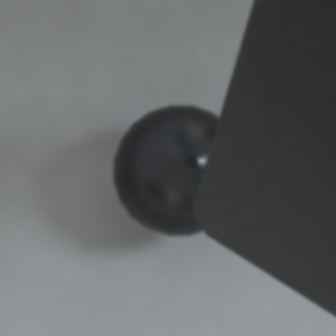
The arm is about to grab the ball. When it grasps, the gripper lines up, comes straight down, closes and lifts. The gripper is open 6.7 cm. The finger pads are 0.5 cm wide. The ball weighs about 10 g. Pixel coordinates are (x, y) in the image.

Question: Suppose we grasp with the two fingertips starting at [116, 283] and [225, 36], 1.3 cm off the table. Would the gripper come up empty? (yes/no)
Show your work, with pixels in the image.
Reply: Way in: clear.
The fingers overlap it by 1.8 cm from their tips.
Width at the pads: 3.1 cm
Once gripped, the pads press on it head-on.
Weight: about 10 g
Center of mass: [178, 171], 0.3 cm horizontally from the middle of where it's gripped
The pads can hold that.
Answer: no
